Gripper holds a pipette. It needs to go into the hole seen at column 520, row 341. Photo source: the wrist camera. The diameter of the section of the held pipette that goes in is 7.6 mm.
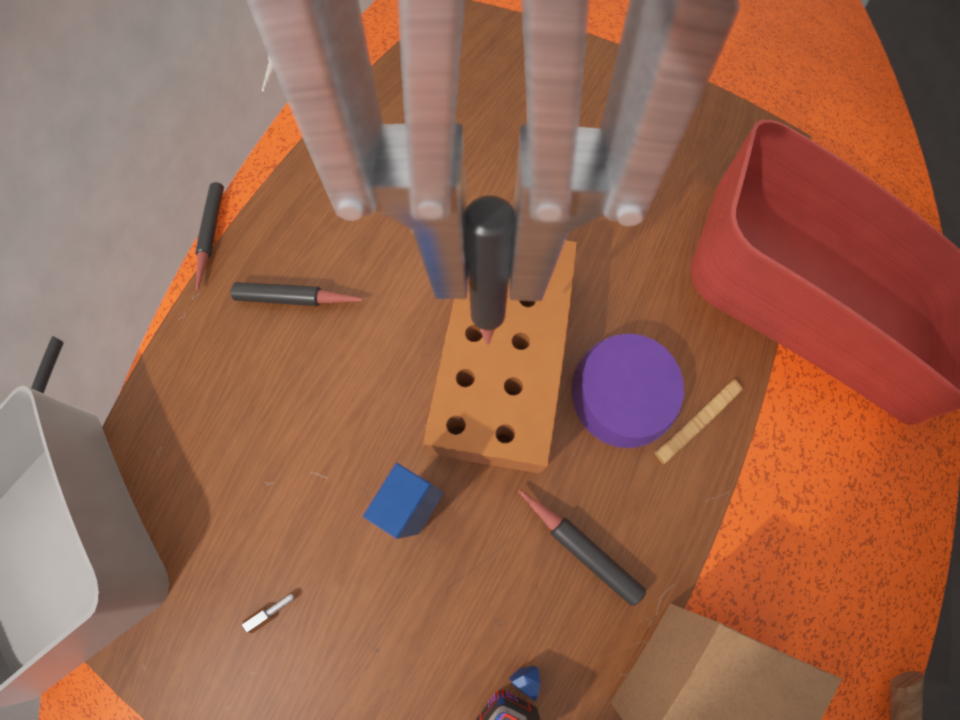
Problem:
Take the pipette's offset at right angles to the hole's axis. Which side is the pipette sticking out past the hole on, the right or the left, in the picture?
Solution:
left
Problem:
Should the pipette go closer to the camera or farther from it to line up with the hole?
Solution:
Farther
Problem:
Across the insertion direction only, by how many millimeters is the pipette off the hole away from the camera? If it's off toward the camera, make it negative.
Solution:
-17.5 mm
